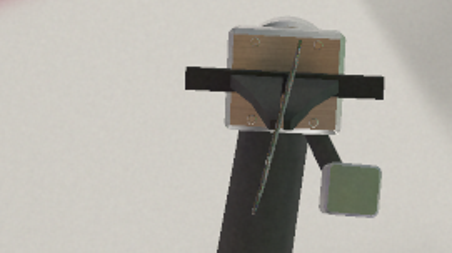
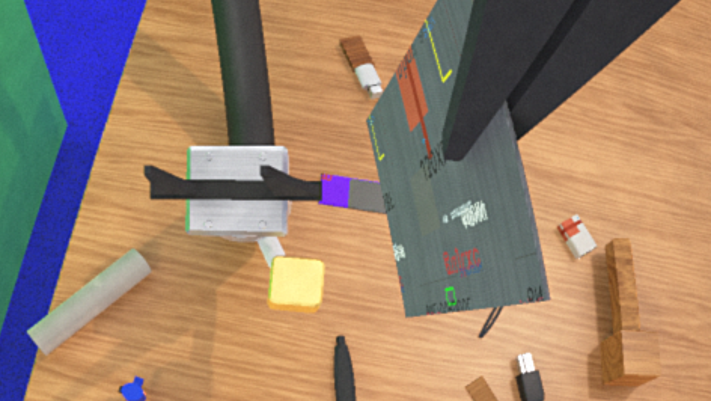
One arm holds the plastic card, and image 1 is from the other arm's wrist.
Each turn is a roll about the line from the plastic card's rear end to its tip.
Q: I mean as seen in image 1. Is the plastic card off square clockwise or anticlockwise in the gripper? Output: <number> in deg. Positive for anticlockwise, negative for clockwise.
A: -12

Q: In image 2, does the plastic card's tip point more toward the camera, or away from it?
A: Away

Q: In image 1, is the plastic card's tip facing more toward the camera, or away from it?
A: Toward
